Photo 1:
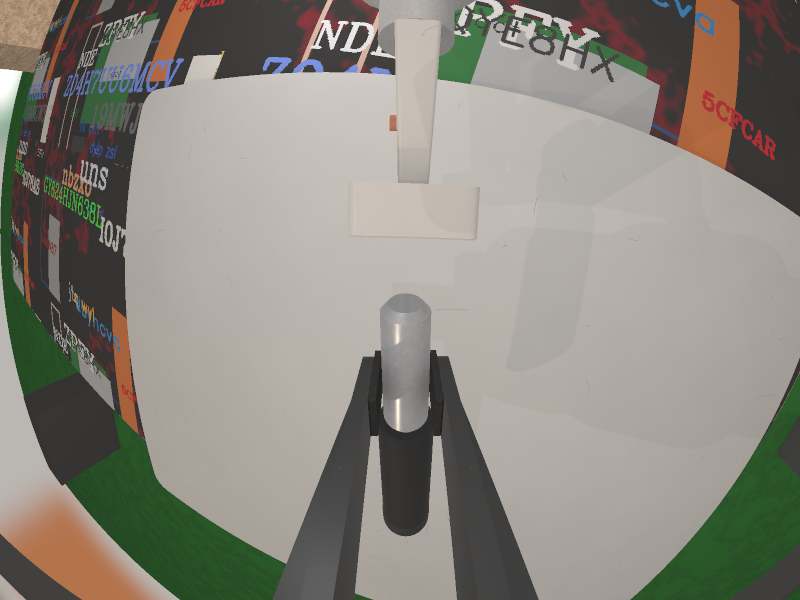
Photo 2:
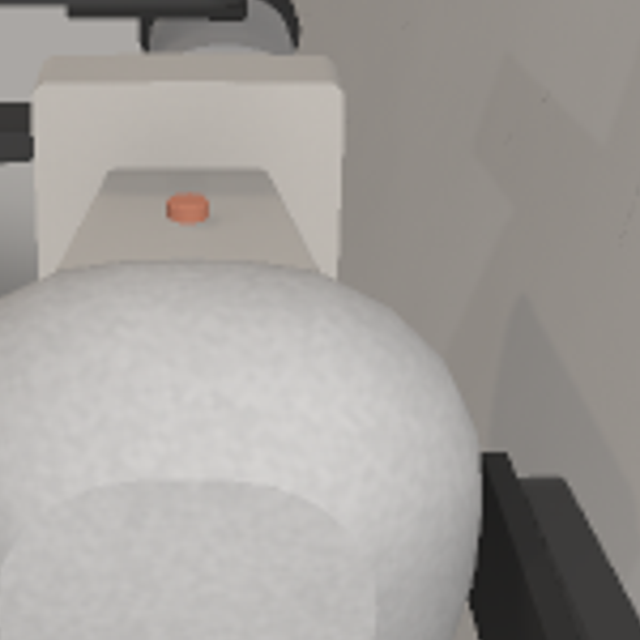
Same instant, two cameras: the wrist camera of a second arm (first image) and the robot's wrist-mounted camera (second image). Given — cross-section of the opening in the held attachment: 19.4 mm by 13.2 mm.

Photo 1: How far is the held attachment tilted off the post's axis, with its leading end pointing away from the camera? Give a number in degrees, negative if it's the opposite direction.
0.0
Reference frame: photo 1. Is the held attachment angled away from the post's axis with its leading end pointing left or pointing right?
left
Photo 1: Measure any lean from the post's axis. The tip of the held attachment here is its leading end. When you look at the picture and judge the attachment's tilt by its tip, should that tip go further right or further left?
The tip should go further right.
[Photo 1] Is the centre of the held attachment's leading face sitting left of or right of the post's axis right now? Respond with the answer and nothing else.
right
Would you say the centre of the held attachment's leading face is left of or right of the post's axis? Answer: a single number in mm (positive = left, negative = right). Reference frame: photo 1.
-1.3
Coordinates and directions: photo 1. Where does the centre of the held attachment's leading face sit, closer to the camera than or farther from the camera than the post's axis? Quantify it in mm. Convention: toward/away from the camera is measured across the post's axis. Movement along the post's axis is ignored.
4.3 mm closer
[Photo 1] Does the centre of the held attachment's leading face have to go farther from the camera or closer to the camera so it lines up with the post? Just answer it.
farther
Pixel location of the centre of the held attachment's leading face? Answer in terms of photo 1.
[410, 228]
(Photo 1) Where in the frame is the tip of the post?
[405, 302]
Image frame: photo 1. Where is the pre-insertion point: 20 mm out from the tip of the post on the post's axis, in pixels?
[404, 220]
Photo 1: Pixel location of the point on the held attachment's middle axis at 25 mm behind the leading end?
[414, 115]
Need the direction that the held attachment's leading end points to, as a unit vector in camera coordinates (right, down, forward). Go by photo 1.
[-0.03, 0.95, 0.32]
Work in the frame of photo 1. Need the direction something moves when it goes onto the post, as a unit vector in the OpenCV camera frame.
[0.01, 0.95, 0.32]
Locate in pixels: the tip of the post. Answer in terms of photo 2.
[225, 102]
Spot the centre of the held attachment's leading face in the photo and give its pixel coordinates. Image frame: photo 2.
[188, 163]
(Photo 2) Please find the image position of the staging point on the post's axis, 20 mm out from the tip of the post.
[230, 156]
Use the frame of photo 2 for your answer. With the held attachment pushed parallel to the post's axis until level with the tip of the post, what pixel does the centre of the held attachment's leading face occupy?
[188, 112]
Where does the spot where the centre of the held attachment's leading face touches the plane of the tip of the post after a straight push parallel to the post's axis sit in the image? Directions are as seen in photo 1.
[410, 308]
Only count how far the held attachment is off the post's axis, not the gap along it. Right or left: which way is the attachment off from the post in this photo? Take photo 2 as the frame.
It's off to the left.
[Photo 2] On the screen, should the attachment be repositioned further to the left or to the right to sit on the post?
It should be repositioned further to the right.
